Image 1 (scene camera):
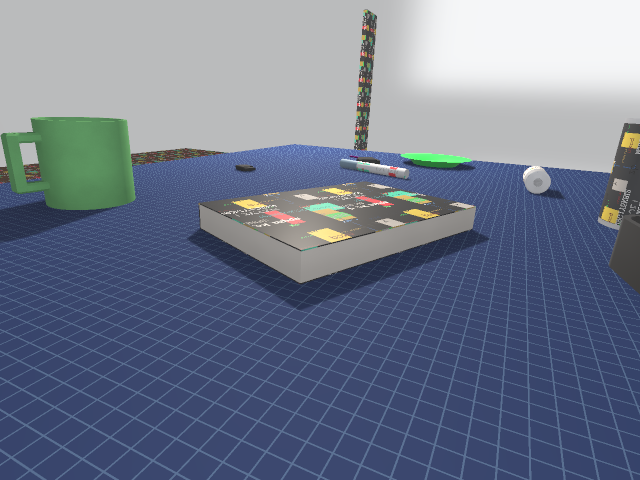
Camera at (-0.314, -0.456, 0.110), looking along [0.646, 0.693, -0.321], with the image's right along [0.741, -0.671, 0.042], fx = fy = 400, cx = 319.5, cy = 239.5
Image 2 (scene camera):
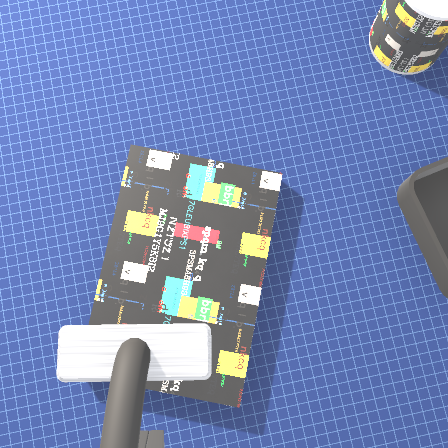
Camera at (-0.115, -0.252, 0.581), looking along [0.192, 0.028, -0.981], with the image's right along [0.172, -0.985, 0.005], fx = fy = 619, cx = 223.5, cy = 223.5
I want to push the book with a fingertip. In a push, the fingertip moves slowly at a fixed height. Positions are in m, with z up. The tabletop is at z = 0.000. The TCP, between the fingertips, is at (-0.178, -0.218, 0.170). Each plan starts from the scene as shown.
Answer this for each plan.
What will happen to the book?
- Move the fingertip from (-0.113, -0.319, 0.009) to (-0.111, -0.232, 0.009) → It slides, and turns clockwise by about 20° (seen from above).
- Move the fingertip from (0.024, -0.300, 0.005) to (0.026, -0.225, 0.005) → It slides, and turns counterclockwise by about 25° (seen from above).
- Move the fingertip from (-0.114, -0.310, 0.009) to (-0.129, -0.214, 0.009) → It slides, and turns clockwise by about 25° (seen from above).
